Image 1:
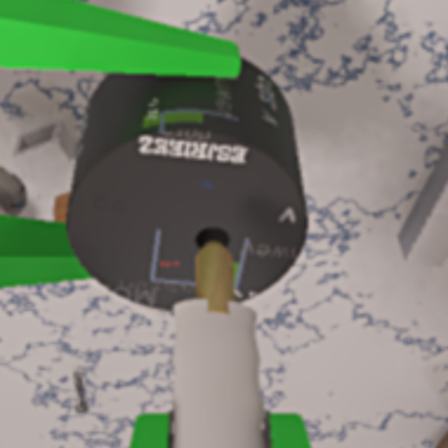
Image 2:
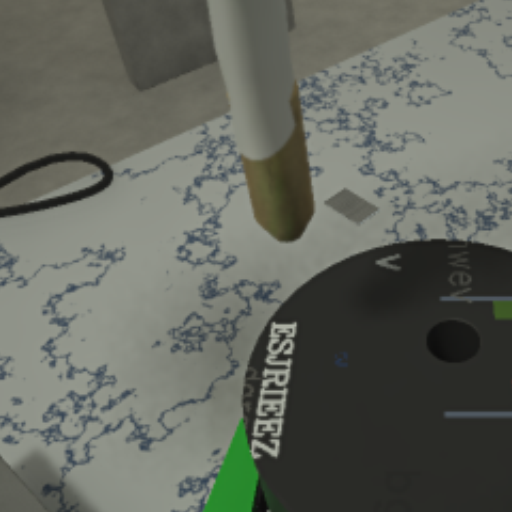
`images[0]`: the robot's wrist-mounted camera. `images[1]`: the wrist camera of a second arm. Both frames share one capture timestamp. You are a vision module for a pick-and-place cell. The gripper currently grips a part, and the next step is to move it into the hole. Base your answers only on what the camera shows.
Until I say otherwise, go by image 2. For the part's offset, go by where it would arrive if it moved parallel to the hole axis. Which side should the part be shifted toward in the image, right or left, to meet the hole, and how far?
Right, 20.6 mm
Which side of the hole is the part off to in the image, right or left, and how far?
Left, 20.6 mm
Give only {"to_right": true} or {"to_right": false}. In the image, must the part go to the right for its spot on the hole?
{"to_right": true}
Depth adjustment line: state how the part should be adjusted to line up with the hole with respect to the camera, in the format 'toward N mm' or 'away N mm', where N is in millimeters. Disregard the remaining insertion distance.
away 1.7 mm
